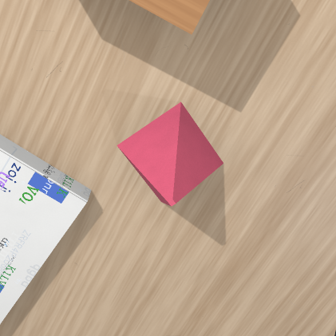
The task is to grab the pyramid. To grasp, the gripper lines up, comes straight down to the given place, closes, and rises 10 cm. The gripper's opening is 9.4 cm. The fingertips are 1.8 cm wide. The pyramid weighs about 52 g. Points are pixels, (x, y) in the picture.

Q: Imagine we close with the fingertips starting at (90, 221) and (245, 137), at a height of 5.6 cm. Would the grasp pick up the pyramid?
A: Yes.
